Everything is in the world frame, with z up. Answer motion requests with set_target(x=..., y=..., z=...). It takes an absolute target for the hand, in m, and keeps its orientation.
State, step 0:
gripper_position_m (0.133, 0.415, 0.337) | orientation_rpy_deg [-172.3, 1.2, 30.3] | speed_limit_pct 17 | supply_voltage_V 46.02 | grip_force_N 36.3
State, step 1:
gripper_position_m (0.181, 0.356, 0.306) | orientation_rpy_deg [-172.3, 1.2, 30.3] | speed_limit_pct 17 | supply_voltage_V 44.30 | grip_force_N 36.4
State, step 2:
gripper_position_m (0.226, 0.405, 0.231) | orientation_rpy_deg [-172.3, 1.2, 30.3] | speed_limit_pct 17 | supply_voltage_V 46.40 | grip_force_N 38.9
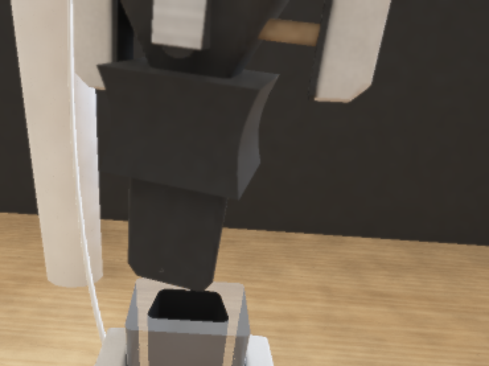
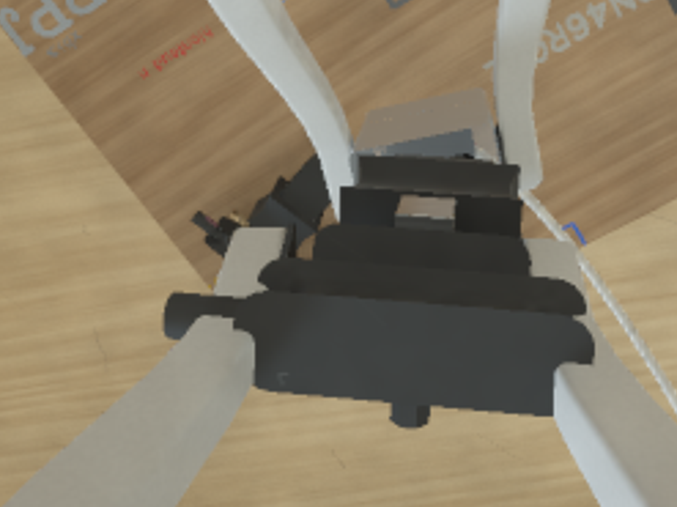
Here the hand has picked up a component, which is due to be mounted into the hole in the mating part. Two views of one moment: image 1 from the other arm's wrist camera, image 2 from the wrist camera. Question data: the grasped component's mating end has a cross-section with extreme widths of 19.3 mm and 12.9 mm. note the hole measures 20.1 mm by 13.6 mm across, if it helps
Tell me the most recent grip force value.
38.9 N

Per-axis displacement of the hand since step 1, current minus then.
(0.045, 0.049, -0.075)
